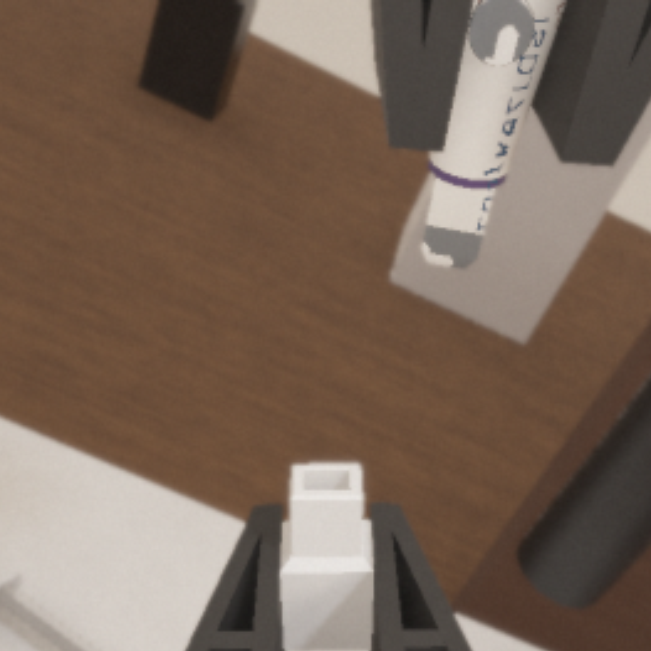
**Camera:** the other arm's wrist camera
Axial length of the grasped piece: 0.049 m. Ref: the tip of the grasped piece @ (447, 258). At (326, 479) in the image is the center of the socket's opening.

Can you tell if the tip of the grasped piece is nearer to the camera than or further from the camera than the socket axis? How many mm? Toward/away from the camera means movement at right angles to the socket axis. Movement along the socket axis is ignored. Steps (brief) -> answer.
Tip at (447, 258), socket at (326, 479)
Gap along the axis ≈ 29.6 mm
Pushed straight in, it lands at (424, 536)
Its miss has a component of 54.4 px nearer to the camera
Scale that way ≈ 5.46 px/mm
Offset = 54.4 / 5.46 = 10.0 mm
=> Nearer, 10.0 mm

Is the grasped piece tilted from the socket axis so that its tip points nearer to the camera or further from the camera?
Further

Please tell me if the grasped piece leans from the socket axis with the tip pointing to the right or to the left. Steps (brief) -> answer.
Tip at (447, 258)
10 mm back along its center line: (474, 139)
If it were straight, that would be at (458, 129)
The difference has a component of 15.3 px to the right
At about 13.3 px/mm, that's 15.3 / 13.3 = 1.2 mm
Its tail end leans asin(1.2 / 10) = 7° that way, so its tip points to the left
=> Left

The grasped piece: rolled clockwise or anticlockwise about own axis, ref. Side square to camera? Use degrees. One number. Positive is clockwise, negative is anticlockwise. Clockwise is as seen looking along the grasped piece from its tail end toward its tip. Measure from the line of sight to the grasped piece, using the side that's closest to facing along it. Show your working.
Across its tip, its midline runs from (429, 255) to (466, 261)
Square to the camera, that would run from (429, 254) to (466, 262)
So it's rolled about 2° anticlockwise
=> -2

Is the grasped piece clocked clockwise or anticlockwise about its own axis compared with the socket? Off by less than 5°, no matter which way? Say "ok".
Clockwise

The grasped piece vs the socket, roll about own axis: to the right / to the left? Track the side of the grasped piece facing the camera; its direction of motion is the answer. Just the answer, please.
Left

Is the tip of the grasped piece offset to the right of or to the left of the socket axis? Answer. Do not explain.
Right

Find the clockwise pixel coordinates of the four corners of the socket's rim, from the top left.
(303, 469), (348, 469), (349, 489), (303, 489)

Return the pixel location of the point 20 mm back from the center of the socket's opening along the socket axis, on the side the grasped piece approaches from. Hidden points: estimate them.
(324, 312)
